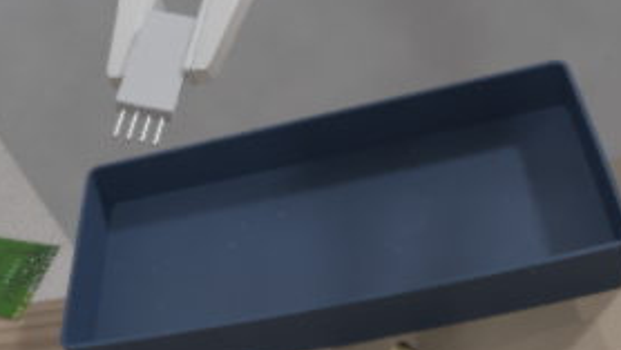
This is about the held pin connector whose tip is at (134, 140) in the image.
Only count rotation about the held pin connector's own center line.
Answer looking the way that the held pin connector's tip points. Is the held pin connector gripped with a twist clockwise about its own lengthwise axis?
No

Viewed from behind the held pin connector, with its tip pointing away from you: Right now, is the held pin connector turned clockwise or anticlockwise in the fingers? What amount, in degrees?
Anticlockwise, 21.7°

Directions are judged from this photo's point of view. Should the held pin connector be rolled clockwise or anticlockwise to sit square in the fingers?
Anticlockwise
